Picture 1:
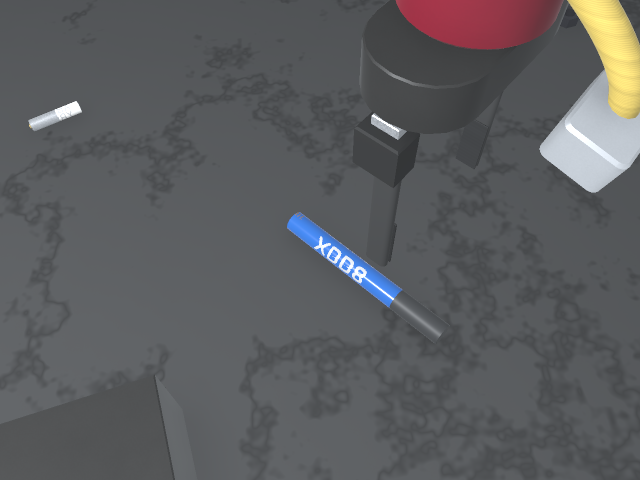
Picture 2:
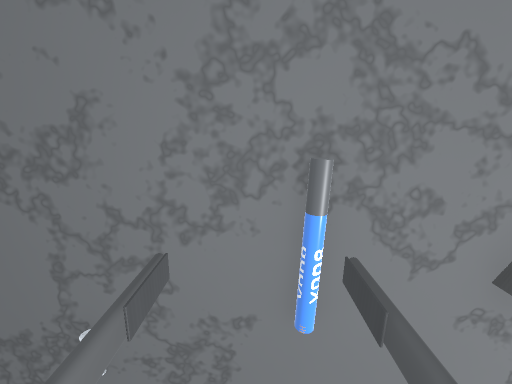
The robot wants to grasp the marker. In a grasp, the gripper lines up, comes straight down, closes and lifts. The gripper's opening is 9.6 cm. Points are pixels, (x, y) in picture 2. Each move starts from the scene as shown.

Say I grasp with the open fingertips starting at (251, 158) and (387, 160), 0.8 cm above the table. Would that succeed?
Yes

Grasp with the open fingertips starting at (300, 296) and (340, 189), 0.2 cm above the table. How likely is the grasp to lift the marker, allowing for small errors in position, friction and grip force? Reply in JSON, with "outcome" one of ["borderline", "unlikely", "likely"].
{"outcome": "unlikely"}

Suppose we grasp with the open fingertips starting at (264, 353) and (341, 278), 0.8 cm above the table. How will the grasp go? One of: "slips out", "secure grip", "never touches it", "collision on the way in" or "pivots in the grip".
slips out

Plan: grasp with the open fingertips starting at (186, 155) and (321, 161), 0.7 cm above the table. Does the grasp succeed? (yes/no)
no

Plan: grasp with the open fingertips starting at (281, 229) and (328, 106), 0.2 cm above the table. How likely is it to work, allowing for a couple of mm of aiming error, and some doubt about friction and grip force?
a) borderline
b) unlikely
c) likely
b

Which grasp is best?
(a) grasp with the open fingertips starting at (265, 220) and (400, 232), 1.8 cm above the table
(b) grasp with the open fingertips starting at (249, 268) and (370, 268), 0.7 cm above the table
(b)

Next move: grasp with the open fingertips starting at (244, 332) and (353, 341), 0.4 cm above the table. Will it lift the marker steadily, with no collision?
No
